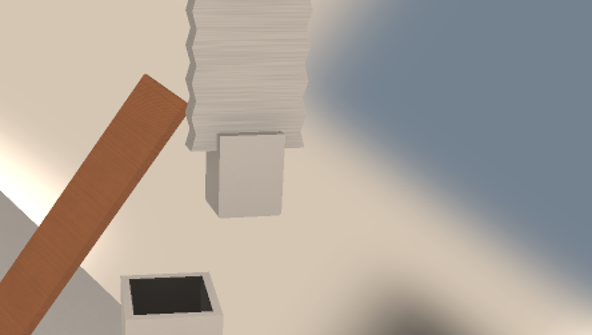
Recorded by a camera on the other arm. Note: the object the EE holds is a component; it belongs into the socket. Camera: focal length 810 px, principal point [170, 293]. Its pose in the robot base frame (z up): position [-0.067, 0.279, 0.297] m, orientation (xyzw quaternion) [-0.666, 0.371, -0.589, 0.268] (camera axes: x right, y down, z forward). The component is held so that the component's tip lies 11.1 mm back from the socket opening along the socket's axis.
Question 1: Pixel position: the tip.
[242, 208]

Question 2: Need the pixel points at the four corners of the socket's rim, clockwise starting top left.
[130, 279], [201, 276], [211, 310], [134, 314]

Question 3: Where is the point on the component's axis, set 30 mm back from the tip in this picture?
[247, 36]

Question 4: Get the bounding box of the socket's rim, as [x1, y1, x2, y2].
[130, 276, 211, 314]

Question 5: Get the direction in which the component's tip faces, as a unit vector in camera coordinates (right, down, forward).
[0.00, 0.93, 0.37]

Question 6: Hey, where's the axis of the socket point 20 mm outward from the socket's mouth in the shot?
[169, 186]

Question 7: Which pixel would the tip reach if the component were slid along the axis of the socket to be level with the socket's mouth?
[239, 263]

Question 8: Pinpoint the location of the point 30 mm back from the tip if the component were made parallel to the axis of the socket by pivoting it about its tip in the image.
[250, 38]

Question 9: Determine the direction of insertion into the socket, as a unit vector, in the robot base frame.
[0.30, -0.55, -0.78]

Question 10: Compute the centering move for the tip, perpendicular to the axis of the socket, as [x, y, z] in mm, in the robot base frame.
[-12.5, 8.2, -10.6]

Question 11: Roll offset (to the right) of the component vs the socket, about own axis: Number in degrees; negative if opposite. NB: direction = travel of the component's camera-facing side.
3

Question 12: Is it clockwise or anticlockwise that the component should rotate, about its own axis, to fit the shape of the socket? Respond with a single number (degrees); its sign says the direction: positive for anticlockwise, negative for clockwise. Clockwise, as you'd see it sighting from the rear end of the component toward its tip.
-3

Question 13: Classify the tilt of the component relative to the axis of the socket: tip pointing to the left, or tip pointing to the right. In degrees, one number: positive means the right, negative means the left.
1

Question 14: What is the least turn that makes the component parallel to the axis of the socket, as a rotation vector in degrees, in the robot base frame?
[0, -5, 3]

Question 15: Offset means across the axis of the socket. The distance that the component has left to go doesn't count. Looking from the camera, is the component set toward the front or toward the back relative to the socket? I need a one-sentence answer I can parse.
It is set toward the back.

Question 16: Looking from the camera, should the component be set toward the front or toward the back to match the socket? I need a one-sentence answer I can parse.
It should be set toward the front.

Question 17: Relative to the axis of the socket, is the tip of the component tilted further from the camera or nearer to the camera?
nearer

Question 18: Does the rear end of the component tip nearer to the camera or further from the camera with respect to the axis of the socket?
further

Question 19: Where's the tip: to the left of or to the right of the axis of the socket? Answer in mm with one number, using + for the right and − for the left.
12.5

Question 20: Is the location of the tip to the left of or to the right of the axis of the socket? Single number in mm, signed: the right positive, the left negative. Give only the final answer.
12.5

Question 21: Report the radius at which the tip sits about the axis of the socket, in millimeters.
18.3 mm
